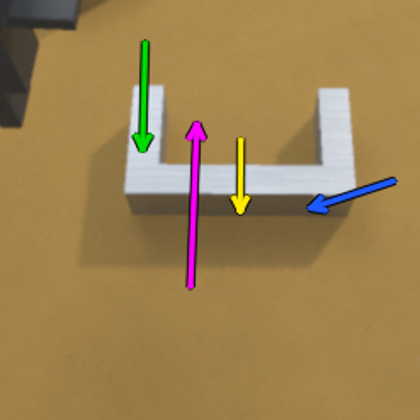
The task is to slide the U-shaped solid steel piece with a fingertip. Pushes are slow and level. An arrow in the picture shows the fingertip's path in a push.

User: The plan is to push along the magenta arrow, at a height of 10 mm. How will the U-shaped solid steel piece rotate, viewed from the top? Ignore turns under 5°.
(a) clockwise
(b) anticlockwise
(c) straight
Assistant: a

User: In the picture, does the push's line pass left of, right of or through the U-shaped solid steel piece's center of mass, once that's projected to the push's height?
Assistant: Left of it

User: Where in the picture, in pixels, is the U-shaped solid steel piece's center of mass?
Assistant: [240, 166]

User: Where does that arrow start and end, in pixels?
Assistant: From [190, 286] to [196, 124]
